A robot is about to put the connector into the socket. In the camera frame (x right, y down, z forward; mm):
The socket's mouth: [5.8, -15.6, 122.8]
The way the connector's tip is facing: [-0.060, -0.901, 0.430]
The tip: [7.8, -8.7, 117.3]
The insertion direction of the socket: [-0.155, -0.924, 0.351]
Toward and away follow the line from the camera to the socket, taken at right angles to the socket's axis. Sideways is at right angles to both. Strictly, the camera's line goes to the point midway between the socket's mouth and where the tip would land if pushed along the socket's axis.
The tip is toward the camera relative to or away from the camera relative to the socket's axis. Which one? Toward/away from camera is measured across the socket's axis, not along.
toward
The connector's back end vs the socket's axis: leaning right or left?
left
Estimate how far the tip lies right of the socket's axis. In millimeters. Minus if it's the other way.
1.1
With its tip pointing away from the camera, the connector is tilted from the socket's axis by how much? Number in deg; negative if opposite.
5
